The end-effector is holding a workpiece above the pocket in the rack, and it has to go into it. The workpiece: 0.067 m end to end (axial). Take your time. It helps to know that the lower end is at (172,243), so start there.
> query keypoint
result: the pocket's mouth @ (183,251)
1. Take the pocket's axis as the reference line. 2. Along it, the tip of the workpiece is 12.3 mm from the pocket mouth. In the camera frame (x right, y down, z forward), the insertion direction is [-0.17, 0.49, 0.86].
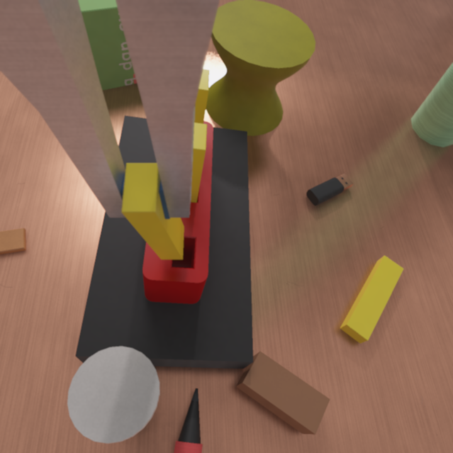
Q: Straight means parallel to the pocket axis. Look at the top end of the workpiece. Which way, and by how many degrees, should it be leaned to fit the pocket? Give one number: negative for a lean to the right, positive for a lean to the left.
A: -9°
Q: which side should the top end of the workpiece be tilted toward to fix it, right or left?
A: right
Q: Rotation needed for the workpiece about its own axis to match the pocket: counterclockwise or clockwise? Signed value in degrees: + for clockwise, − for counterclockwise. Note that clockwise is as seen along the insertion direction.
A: 1
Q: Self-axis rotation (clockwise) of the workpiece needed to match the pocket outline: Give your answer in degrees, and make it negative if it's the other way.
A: 1
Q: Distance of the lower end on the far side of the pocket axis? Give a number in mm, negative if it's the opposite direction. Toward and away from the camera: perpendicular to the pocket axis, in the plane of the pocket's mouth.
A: -1.8
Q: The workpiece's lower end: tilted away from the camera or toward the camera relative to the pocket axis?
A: Away
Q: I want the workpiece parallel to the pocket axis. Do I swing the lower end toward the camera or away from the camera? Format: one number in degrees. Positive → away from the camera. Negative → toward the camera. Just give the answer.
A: -12
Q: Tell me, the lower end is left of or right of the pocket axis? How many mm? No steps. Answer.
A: 5.9 mm left
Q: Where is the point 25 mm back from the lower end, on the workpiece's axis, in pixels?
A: (163,227)
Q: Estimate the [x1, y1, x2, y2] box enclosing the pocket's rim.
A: [171, 236, 195, 268]
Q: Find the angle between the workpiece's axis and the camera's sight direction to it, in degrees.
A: 17
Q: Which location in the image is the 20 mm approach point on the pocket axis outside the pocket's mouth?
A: (186,233)
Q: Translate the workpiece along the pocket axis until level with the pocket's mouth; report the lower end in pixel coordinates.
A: (171,253)
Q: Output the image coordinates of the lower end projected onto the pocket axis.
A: (185,241)
